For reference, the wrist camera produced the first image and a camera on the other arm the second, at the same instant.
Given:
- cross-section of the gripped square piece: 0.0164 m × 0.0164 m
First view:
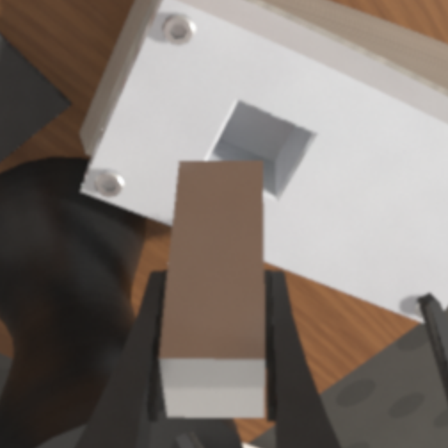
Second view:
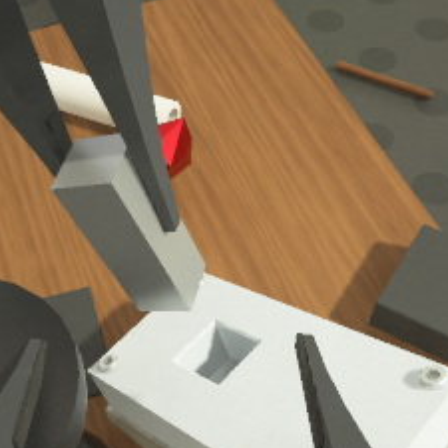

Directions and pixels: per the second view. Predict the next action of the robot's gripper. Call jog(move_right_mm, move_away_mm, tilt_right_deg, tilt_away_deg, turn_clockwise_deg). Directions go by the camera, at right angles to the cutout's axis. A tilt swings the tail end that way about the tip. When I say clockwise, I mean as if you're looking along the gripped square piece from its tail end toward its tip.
jog(4.3, -7.1, 6, 8, 25)
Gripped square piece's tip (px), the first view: x=221, y=192
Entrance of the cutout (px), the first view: x=257, y=151
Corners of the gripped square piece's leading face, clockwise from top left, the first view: x=178, y=161, x=263, y=161, x=262, y=222, x=183, y=222
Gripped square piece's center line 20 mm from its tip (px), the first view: x=218, y=264
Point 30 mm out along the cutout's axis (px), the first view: x=259, y=226
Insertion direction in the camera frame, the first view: [0.00, -0.63, 0.78]
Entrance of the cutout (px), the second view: x=216, y=351
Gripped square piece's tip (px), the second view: x=172, y=288
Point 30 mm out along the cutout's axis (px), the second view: x=184, y=277
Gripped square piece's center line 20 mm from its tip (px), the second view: x=143, y=241
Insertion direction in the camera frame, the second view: [0.30, 0.66, 0.69]
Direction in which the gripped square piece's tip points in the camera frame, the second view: [0.35, 0.53, 0.77]
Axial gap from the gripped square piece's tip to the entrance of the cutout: 22.9 mm
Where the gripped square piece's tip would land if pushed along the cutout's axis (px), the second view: x=197, y=342
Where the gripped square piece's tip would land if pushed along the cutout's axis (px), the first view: x=224, y=138
